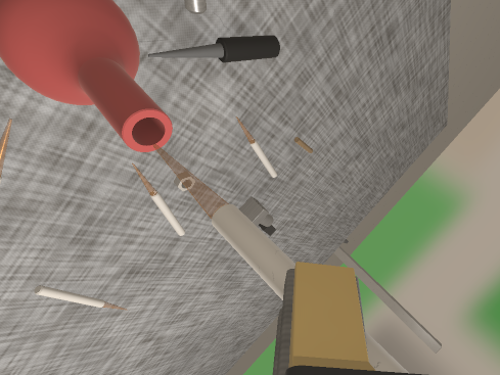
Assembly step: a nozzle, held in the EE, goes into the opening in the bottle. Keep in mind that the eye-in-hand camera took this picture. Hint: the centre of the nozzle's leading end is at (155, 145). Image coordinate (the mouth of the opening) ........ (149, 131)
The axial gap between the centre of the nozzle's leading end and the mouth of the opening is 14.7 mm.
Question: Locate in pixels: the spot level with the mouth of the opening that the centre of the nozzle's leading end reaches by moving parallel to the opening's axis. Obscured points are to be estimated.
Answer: (135, 122)

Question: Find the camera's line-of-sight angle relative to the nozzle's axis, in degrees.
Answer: 36

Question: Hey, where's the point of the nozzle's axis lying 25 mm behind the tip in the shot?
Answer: (193, 184)

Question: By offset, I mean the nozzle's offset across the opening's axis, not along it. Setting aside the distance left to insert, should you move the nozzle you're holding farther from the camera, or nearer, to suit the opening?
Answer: Farther

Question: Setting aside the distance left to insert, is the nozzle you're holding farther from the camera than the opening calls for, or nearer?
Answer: Nearer

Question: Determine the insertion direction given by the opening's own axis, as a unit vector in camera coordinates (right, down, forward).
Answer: [-0.67, -0.64, 0.39]

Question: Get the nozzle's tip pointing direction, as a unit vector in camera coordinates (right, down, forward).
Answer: [-0.69, -0.57, 0.45]

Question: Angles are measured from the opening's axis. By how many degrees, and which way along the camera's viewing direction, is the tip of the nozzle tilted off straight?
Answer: 5° away from the camera

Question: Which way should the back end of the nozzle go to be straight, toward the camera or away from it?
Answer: Away from the camera, by 5°.
